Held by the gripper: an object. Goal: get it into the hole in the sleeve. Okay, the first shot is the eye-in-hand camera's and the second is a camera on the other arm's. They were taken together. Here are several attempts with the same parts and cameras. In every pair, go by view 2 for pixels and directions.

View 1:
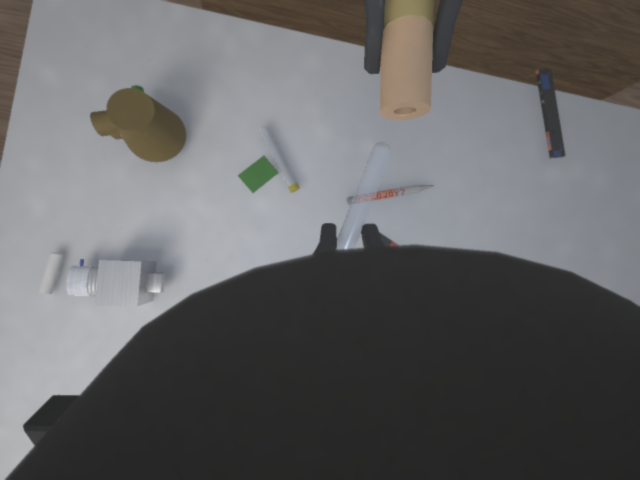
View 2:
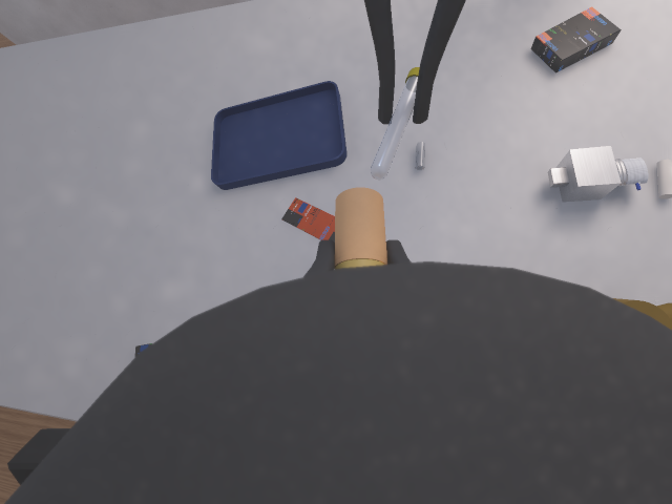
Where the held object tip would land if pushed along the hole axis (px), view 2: (377, 201)

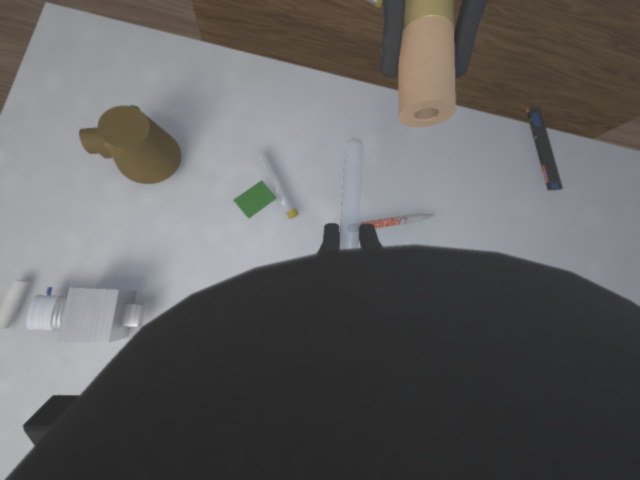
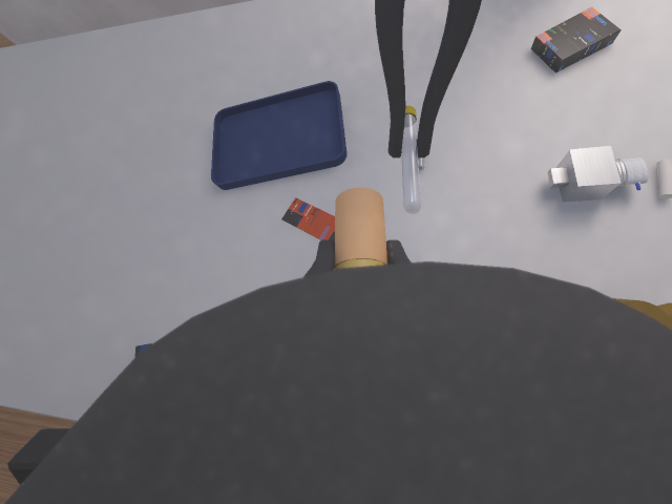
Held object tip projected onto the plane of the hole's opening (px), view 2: (413, 219)

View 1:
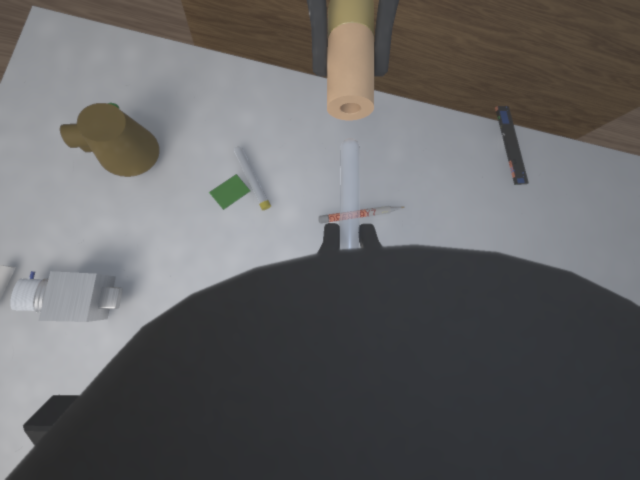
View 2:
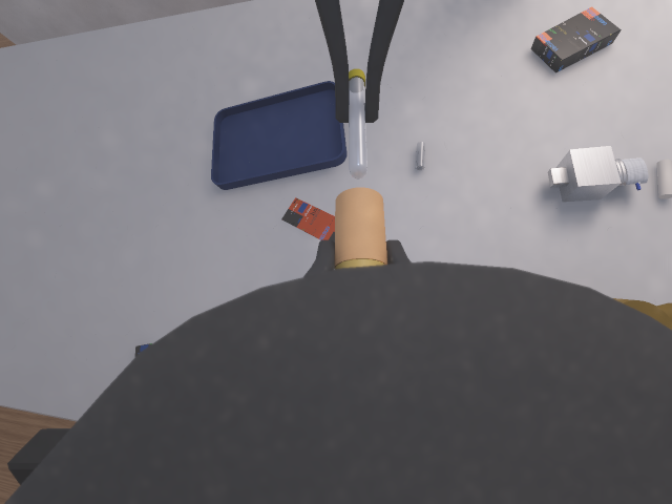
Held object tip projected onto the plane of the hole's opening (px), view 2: (359, 202)

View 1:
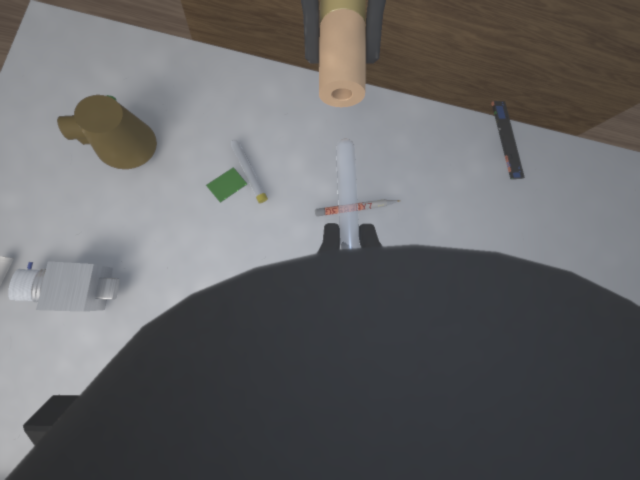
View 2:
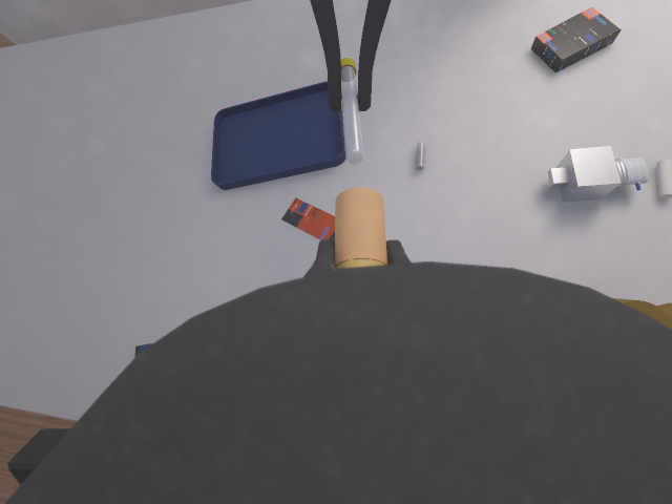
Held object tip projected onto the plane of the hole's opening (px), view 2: (355, 200)
